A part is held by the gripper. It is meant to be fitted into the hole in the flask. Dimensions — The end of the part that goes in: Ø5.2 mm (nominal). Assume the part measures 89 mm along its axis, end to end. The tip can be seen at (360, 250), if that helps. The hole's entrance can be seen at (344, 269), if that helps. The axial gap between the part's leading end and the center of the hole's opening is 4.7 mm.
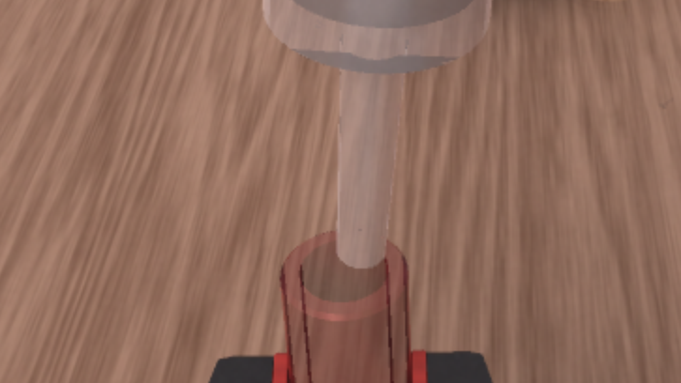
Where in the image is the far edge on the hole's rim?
(342, 239)
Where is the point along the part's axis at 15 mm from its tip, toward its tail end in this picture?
(369, 109)
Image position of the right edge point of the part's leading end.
(385, 250)
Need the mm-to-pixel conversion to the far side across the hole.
7.8
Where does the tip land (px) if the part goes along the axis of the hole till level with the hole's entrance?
(363, 292)
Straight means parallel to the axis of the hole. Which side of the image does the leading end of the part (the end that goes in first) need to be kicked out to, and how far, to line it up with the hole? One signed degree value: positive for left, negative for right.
-5°
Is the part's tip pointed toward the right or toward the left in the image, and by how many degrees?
Toward the left, 5°
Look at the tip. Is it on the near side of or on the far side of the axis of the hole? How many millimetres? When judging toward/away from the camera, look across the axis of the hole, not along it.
3.0 mm to the near side
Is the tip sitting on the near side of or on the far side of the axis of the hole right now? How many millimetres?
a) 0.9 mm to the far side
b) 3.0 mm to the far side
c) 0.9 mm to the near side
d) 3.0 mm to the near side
d
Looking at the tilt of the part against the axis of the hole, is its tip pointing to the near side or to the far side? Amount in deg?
2° to the far side
